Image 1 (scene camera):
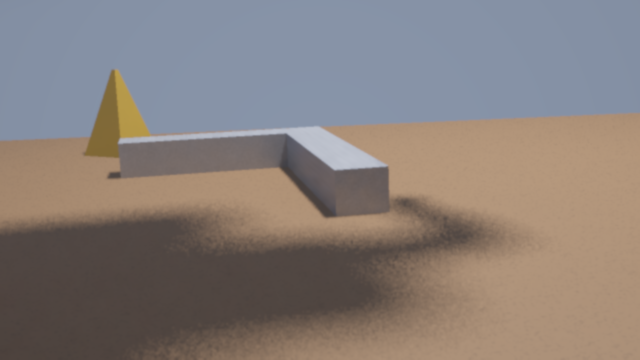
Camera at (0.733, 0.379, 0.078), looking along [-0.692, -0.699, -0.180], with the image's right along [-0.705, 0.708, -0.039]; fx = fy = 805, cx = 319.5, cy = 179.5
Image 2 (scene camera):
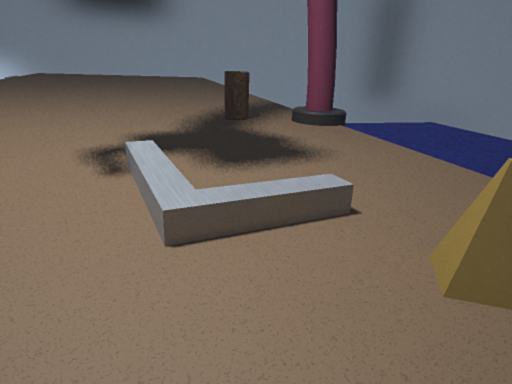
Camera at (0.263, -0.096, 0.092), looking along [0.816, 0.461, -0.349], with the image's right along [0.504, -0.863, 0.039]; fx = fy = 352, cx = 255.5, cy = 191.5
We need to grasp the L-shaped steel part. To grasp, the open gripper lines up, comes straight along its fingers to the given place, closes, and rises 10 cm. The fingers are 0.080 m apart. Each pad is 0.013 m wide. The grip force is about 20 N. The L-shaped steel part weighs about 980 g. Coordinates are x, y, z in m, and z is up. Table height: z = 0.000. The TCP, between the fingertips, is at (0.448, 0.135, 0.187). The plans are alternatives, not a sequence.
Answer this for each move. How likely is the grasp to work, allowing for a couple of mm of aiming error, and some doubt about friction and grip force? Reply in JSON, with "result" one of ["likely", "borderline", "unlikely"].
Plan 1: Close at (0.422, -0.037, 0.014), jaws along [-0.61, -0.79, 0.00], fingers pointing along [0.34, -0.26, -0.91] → {"result": "unlikely"}
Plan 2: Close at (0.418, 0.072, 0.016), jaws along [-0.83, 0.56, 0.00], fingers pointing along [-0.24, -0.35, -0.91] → {"result": "borderline"}
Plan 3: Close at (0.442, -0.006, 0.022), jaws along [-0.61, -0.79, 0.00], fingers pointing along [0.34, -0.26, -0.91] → {"result": "unlikely"}
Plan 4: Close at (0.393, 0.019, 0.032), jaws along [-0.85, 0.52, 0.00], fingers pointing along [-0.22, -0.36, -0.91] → {"result": "unlikely"}
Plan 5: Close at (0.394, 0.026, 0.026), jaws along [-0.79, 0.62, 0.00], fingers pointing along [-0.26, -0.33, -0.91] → {"result": "unlikely"}
